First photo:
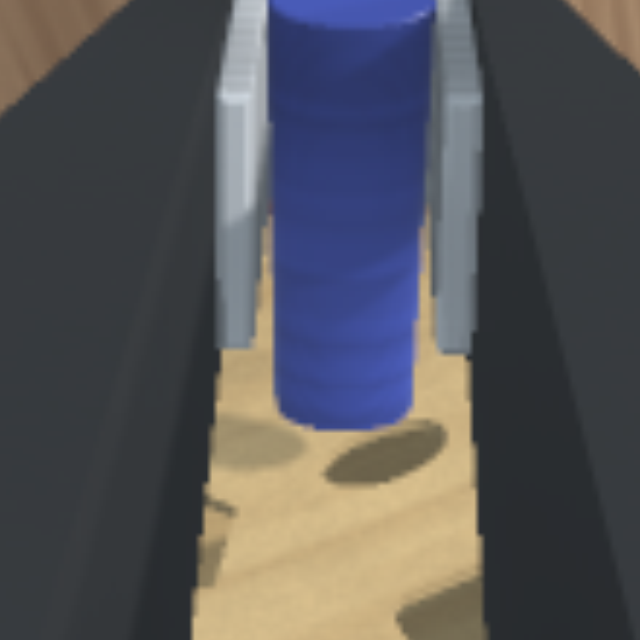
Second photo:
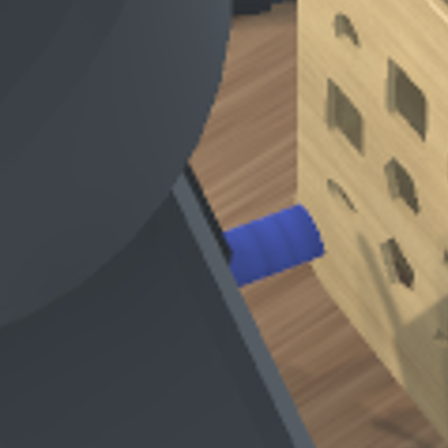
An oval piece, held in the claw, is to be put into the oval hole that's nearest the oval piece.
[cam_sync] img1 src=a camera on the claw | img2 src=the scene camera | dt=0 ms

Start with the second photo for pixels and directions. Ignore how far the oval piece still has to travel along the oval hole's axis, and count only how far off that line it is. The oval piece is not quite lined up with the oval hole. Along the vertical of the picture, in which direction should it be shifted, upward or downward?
Upward

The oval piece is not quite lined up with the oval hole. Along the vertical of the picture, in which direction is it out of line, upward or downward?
Downward

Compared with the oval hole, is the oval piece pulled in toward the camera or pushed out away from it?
Pulled in

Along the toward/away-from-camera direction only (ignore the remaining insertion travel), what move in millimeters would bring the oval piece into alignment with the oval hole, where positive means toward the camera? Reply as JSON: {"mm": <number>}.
{"mm": -2.0}

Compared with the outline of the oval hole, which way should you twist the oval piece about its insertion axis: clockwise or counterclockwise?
Twist it counterclockwise.
